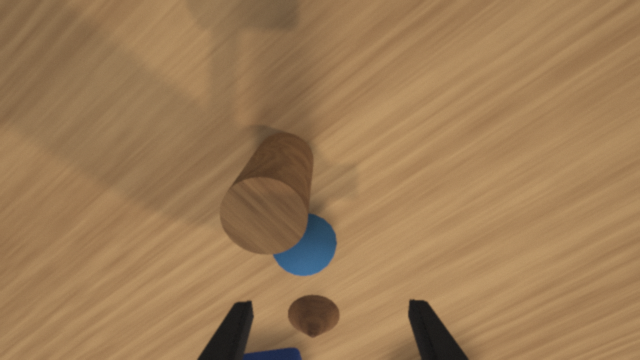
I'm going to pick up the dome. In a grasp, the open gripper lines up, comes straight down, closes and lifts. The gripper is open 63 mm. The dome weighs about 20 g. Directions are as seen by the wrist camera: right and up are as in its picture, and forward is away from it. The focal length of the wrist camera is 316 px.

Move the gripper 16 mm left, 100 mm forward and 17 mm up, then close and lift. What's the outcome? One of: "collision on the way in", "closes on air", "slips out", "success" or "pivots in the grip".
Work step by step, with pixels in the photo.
Open fingertips: (260, 229) and (347, 228)
Their height above the table: 10 mm
Way in: clear.
The fingers overlap it by 11 mm from their tips.
They meet a corner or a slope.
That's too steep for friction to hold.
Answer: slips out
